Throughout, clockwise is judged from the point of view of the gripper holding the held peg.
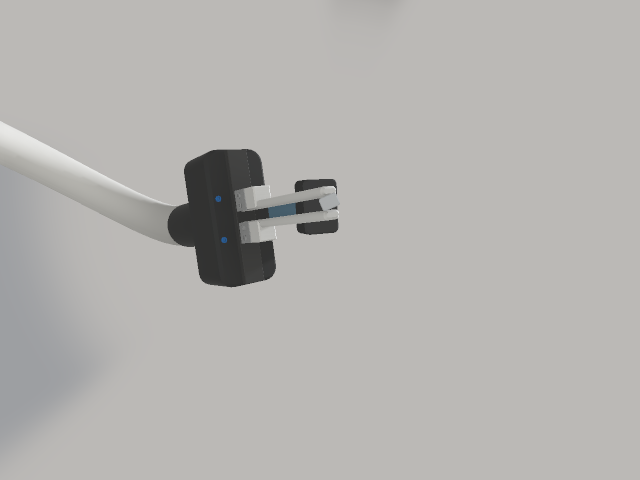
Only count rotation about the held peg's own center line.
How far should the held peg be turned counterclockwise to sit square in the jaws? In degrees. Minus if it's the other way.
16
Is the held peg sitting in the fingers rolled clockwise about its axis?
Yes
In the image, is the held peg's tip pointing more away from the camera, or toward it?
Toward
